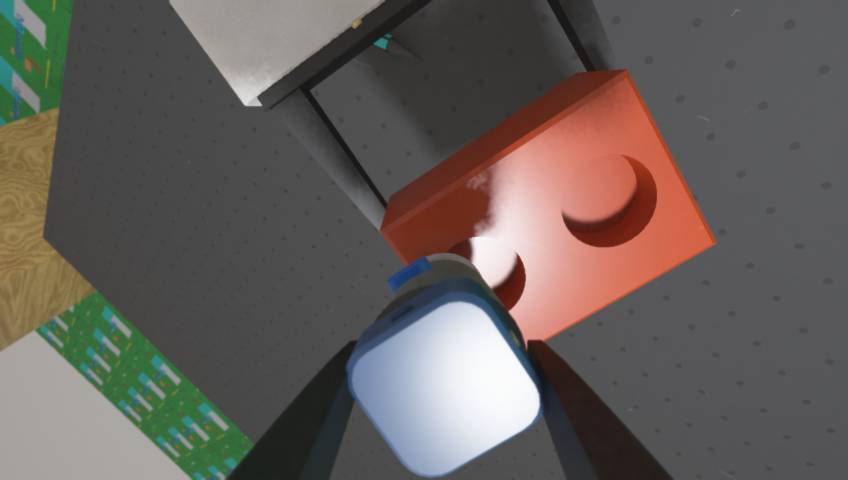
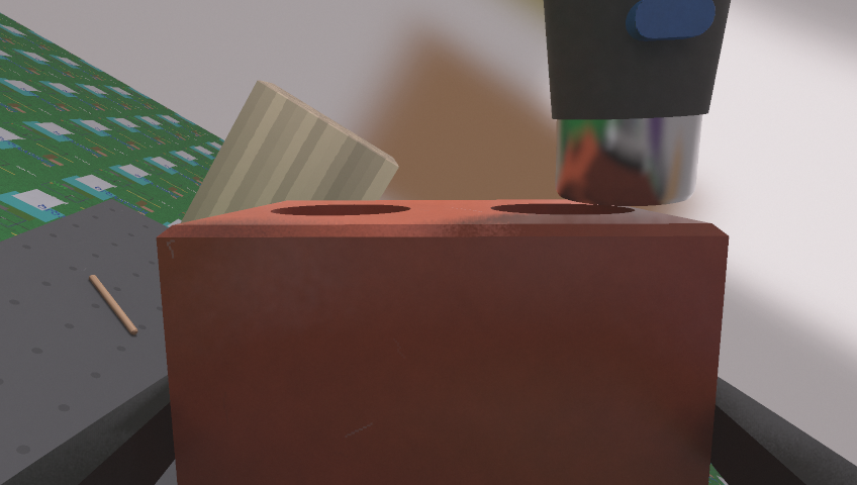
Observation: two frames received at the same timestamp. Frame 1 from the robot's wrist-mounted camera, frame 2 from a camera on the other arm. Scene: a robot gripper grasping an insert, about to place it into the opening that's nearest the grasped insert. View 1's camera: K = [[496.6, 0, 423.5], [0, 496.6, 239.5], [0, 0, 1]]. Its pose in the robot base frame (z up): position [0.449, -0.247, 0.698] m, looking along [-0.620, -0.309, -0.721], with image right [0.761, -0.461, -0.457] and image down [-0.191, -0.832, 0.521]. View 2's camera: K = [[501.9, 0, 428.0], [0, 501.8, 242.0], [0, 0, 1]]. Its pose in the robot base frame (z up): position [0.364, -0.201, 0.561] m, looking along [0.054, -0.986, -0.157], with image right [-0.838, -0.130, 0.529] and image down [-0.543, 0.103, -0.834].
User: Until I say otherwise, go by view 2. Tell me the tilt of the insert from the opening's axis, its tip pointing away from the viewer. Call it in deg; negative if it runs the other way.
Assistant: 8
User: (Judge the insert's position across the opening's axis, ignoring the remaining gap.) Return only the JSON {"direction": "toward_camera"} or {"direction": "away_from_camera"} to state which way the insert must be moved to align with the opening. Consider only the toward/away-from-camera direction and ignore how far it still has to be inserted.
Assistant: {"direction": "away_from_camera"}
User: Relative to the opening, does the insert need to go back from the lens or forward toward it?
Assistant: Back from the lens, 1 mm.
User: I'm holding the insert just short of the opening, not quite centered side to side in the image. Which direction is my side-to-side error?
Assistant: Rightward.
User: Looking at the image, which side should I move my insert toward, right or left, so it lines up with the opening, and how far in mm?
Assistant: Left, 14 mm
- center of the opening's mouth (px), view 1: [480, 280]
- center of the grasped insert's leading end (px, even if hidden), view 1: [444, 292]
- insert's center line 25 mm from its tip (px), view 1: [444, 314]
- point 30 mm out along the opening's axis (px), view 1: [490, 317]
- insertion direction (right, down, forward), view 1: [0.00, -0.30, 0.95]
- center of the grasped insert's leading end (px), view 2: [621, 193]
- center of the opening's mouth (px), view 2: [560, 208]
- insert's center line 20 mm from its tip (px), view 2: [626, 103]
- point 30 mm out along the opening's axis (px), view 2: [564, 79]
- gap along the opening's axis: 4 mm
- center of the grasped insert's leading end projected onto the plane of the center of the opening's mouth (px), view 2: [621, 209]
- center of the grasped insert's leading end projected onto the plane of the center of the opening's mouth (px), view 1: [443, 288]
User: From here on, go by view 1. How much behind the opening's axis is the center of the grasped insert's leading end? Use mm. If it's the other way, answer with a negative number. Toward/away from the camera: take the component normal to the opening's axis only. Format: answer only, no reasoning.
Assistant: 0
